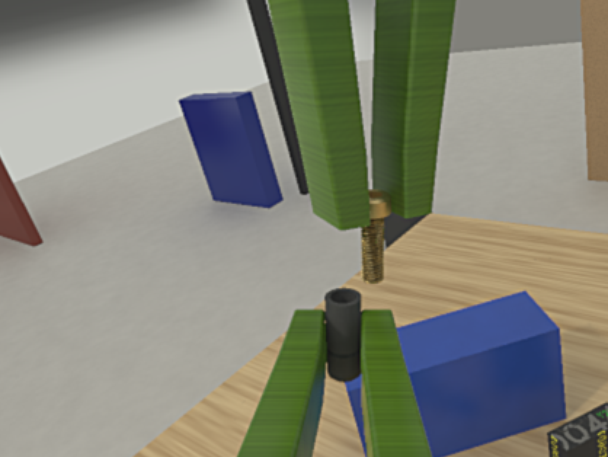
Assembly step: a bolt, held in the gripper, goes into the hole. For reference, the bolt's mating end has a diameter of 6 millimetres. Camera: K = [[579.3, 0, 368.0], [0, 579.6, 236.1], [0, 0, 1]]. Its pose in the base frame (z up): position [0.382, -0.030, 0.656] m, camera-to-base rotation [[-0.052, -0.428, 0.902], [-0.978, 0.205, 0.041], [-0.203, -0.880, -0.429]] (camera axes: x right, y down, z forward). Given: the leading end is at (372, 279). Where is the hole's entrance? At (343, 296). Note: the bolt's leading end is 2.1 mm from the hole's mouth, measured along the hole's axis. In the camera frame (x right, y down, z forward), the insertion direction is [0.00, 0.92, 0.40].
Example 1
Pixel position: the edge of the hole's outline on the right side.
(356, 296)
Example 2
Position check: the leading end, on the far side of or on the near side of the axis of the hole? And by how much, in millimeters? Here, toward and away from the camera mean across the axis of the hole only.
far side, 5.4 mm
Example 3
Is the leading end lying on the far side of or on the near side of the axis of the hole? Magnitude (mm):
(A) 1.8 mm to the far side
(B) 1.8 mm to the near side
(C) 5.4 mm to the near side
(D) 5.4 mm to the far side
D
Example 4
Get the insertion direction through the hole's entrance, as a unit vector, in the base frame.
[-0.03, 0.20, -0.98]
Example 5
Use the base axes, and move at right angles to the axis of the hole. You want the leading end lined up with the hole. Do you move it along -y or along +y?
+y
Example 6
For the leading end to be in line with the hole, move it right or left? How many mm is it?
left, 7.7 mm
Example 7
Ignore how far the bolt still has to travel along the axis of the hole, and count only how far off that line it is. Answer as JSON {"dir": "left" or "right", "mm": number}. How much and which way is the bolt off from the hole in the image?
{"dir": "right", "mm": 7.7}
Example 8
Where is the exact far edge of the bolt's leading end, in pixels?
(372, 273)
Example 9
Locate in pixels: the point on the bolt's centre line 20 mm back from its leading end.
(372, 207)
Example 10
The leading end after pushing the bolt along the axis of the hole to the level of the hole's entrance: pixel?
(372, 286)
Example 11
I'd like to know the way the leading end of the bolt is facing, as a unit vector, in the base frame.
[-0.02, 0.20, -0.98]
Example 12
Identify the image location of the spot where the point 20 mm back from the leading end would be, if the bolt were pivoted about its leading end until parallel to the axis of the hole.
(373, 207)
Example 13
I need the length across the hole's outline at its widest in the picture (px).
27 px
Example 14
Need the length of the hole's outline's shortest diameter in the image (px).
13 px
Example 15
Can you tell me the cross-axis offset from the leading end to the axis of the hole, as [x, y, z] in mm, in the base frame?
[-5.2, 7.6, 1.7]
